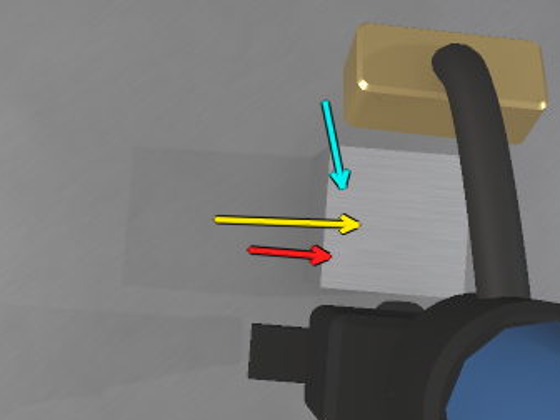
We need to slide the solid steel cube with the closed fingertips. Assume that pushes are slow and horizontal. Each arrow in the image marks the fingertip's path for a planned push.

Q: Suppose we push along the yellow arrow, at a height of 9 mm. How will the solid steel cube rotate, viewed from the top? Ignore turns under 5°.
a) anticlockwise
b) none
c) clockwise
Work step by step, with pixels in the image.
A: The push goes from (217, 219) to (356, 224).
In the image, it goes mostly right.
The center of mass is at (382, 223). Projected to the push's height, it's at (373, 224).
The push's line passes through the center of mass.
Pushing right, through the center of mass, slides it with almost no turn.
Answer: b
